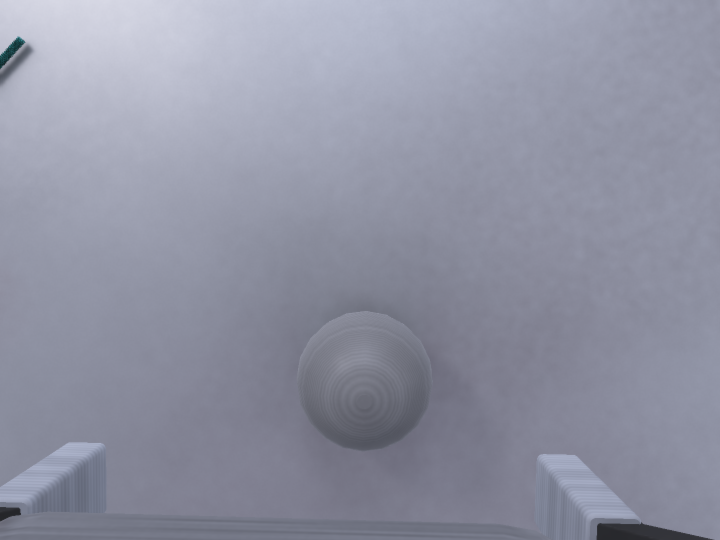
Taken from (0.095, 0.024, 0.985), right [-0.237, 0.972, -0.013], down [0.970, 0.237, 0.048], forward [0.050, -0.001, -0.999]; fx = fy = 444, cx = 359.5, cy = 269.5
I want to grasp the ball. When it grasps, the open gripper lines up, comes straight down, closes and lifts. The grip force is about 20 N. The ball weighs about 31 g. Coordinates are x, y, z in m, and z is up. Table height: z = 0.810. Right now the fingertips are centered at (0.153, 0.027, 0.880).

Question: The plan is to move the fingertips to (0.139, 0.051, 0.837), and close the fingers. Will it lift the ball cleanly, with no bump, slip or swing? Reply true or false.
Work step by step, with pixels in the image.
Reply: Open fingertips: (256, 392) and (565, 400)
Their height above the table: 0.027 m
Way in: clear.
The fingers overlap it by 0.019 m from their tips.
Width at the pads: 0.045 m
Once gripped, the pads press on it about 10° from head-on.
Weight: about 31 g
Center of mass: (364, 378), 0.004 m horizontally from the middle of where it's gripped
The pads can hold that.
Answer: true

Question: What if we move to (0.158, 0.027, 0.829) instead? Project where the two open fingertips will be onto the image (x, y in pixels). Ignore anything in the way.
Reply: (188, 418) and (478, 425)

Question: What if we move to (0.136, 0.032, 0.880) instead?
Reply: (144, 417) and (575, 428)

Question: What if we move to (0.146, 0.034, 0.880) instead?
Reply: (141, 457) and (570, 468)

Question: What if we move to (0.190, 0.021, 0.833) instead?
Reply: (145, 505) and (439, 512)

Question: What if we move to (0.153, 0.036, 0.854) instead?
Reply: (184, 441) and (530, 449)

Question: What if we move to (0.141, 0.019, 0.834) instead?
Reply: (170, 373) and (470, 380)

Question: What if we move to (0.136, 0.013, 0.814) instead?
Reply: (180, 341) and (446, 347)

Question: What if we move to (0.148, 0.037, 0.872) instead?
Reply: (167, 455) and (565, 465)
